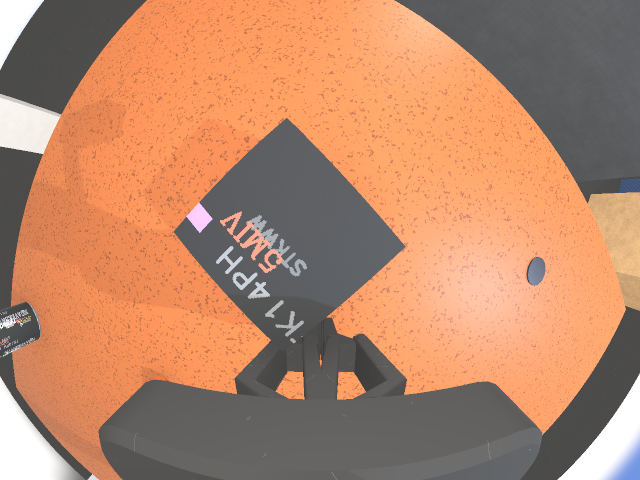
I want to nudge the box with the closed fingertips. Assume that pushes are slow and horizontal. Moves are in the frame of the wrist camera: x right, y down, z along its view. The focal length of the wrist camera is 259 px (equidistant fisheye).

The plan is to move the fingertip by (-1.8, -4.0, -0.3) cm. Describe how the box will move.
It slides, and turns clockwise by about 25° (seen from above).

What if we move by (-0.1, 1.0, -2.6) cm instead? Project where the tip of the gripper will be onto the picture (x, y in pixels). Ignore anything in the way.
(319, 360)

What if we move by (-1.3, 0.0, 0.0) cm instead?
(301, 329)

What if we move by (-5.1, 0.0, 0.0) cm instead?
(247, 327)
